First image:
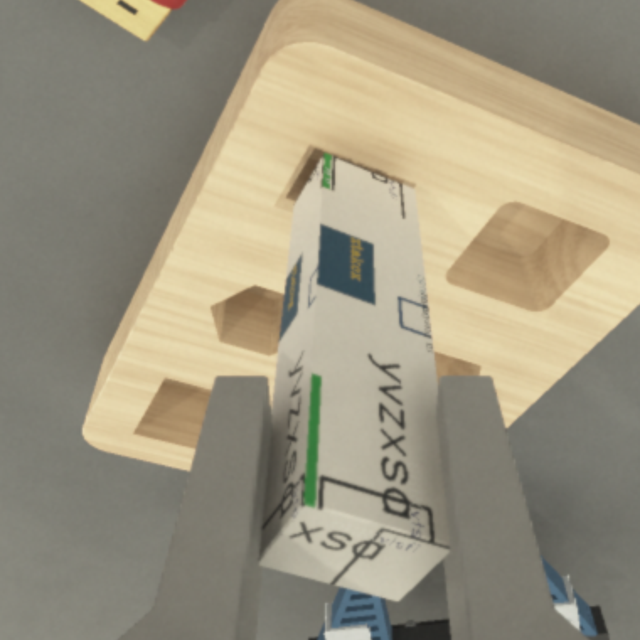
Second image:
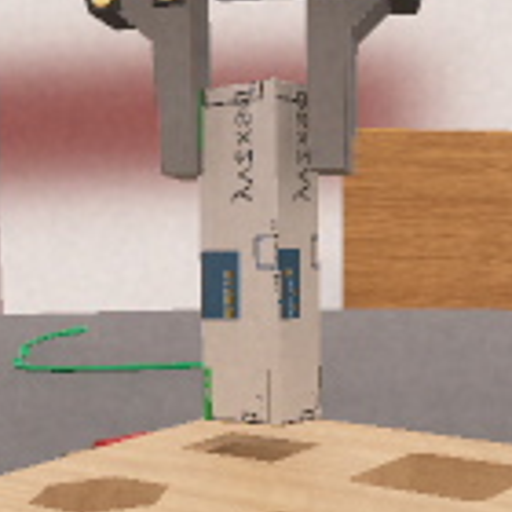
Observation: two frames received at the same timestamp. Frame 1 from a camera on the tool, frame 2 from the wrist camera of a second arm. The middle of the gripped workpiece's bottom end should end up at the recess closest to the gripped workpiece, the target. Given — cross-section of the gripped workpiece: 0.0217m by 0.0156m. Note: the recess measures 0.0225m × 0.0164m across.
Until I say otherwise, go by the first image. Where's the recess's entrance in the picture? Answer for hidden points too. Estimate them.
(344, 195)
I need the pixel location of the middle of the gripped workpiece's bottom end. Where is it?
(354, 196)
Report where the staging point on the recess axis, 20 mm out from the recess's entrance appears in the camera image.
(344, 261)
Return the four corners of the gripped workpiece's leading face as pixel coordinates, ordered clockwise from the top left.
(324, 151), (415, 188), (381, 237), (294, 203)
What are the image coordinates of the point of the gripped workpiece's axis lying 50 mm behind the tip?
(354, 390)
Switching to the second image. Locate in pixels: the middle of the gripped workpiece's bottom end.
(262, 419)
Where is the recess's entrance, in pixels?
(250, 446)
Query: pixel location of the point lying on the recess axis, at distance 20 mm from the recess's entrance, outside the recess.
(248, 358)
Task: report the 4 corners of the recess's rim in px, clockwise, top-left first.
(188, 447), (233, 434), (312, 445), (269, 459)
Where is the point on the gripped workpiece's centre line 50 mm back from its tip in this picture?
(258, 199)
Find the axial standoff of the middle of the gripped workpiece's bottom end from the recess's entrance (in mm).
5 mm
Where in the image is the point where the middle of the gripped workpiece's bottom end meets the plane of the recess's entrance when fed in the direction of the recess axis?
(263, 442)
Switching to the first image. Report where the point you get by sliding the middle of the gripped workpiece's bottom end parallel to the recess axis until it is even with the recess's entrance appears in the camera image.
(353, 180)
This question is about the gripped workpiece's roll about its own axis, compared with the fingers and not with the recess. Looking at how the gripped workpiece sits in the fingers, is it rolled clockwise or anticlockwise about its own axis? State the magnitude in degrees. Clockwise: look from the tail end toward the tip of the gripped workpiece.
Clockwise, 27 degrees
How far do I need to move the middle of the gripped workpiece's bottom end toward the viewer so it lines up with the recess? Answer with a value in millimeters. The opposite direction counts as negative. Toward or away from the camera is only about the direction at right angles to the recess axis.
-5
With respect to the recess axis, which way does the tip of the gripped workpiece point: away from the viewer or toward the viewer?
Away
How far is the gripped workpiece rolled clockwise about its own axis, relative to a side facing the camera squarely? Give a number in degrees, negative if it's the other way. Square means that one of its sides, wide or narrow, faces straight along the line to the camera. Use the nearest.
27
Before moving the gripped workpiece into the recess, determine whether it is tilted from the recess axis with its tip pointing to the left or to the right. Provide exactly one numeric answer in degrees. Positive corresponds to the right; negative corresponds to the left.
1
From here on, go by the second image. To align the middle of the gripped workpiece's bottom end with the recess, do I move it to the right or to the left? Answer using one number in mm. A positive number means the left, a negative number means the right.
3
